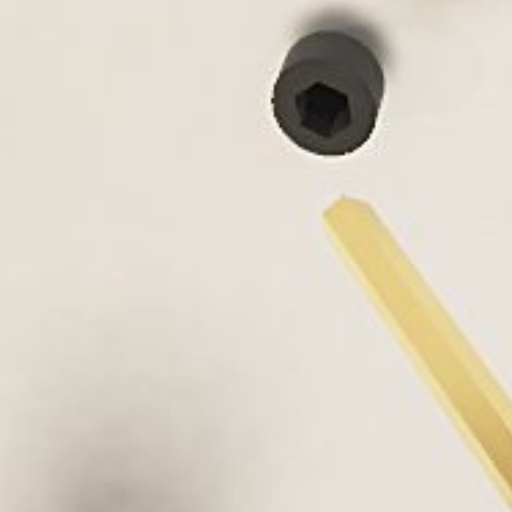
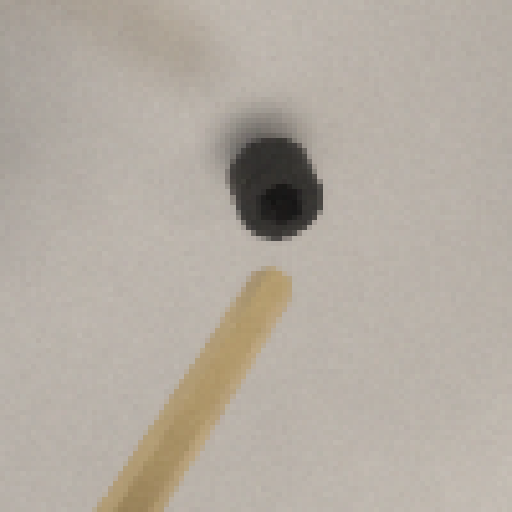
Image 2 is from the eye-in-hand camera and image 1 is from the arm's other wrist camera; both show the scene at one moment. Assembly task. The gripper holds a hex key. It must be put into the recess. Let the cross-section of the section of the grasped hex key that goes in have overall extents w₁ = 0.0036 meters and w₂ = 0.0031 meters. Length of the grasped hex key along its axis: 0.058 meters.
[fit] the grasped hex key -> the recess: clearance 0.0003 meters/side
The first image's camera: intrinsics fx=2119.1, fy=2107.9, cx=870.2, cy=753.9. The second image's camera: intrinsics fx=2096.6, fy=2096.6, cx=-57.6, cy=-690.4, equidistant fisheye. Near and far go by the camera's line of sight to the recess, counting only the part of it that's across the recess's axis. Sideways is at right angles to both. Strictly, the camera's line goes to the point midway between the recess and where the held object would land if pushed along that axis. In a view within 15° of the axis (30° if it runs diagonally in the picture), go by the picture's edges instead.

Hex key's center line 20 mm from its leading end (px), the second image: x=192, y=412
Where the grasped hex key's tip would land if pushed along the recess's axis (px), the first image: x=373, y=124
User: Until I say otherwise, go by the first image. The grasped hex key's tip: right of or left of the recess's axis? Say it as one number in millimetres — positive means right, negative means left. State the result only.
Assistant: +3.5
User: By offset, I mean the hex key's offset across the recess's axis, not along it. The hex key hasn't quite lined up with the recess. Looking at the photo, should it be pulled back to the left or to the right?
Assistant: It should be pulled back to the left.
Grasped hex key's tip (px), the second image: x=271, y=285
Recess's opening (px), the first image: x=323, y=110
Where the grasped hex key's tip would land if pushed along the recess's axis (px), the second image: x=241, y=195
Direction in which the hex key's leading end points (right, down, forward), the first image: [-0.47, -0.61, 0.63]
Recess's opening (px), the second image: x=281, y=204
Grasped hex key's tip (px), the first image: x=346, y=218
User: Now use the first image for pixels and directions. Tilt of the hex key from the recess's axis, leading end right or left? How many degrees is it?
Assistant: Left, 24 degrees
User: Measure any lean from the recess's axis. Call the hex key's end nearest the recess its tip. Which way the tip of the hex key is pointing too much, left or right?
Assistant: It points too much to the left.
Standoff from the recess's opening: 14.7 mm
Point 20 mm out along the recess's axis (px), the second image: x=326, y=330
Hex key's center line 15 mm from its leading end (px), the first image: x=424, y=329
